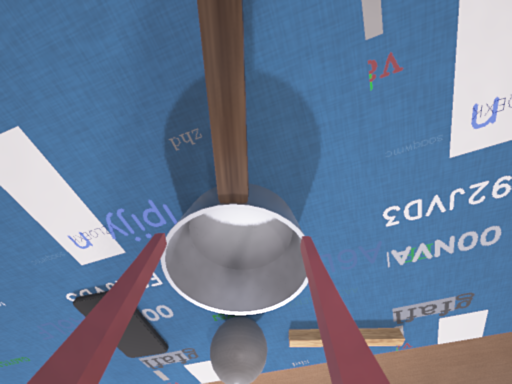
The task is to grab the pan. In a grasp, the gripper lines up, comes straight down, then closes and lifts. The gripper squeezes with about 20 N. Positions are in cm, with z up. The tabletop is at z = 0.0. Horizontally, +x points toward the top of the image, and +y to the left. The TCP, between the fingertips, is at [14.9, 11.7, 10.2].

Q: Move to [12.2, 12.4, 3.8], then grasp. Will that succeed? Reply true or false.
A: false

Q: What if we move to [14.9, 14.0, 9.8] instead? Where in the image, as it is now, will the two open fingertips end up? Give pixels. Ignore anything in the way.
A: [124, 233] and [255, 235]

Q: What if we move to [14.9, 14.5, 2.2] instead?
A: [167, 172] and [250, 174]

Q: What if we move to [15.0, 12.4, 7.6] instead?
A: [169, 208] and [283, 211]
